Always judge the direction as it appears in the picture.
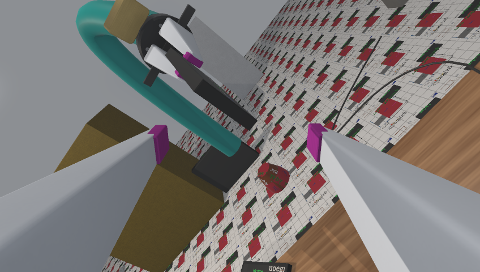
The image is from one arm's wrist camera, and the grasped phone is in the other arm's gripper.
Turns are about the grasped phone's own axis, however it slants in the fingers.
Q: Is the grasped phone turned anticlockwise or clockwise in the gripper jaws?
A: clockwise
